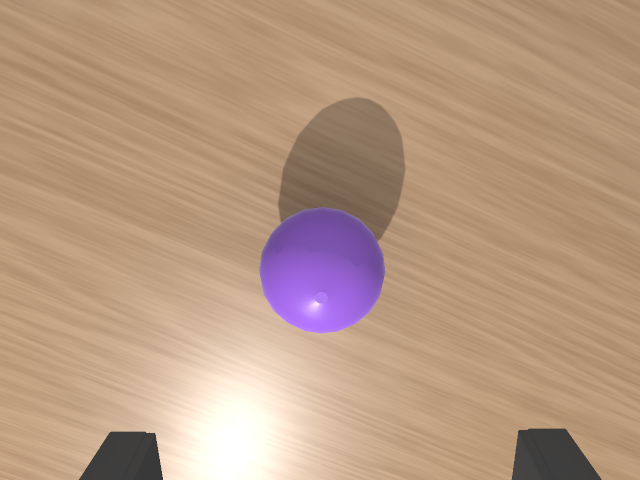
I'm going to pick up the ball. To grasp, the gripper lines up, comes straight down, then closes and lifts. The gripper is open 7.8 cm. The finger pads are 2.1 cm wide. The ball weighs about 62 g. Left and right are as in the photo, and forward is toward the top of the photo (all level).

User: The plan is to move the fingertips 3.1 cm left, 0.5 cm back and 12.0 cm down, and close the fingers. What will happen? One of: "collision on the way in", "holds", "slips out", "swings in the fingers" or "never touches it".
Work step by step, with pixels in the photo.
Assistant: Open fingertips: [177, 274] and [349, 271]
Their height above the table: 3.8 cm
Way in: a finger hits the ball at [352, 294].
Answer: collision on the way in

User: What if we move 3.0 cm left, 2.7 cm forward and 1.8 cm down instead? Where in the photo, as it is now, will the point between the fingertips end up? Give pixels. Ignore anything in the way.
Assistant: [211, 320]
